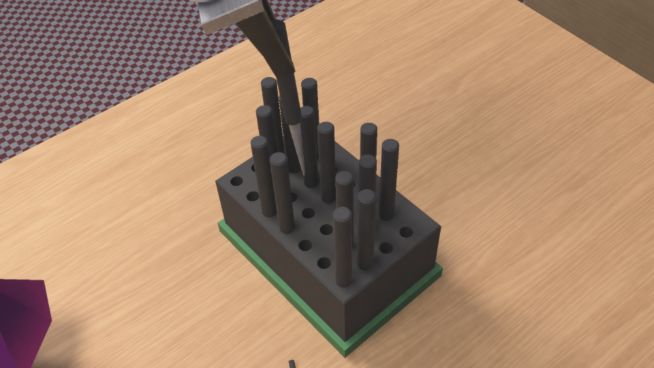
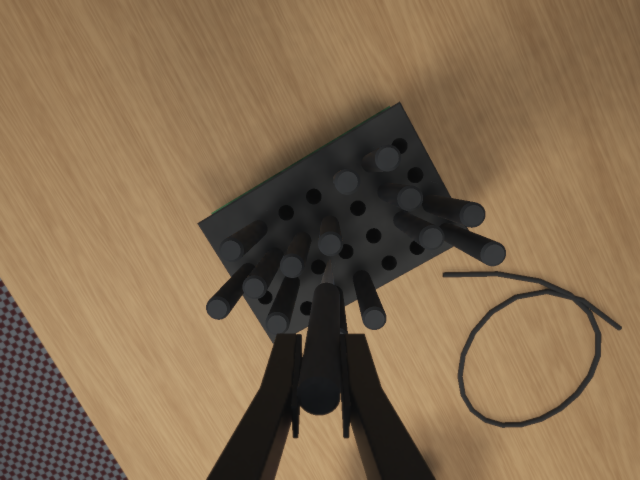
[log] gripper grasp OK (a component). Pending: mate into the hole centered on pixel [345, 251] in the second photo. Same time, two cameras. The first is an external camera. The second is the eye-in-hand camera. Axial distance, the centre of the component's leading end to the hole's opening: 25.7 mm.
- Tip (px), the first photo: (304, 174)
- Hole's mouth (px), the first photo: (308, 213)
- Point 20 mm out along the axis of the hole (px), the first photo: (306, 192)
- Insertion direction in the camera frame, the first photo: [0.03, 0.63, 0.78]
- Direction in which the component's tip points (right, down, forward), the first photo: [0.10, 0.64, 0.77]
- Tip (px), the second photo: (329, 260)
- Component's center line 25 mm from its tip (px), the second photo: (328, 277)
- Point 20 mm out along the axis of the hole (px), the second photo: (347, 259)
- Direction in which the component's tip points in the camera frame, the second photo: [0.05, -0.23, 0.97]
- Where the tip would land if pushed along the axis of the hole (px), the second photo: (329, 250)
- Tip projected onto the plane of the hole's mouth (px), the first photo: (306, 202)
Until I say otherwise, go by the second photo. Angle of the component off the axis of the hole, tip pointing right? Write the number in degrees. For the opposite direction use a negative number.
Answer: 1
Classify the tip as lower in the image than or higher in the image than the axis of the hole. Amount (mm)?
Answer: 0.5 mm higher
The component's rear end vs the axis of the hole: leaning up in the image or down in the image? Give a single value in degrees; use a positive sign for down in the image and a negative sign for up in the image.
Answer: 4
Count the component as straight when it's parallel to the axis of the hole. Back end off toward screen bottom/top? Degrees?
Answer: Toward screen bottom, 4°
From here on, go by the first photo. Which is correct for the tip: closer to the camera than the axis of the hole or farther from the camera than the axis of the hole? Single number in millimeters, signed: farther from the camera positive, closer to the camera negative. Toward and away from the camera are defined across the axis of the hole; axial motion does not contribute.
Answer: 8.6
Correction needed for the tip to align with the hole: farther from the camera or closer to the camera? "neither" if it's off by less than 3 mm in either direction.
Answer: Closer
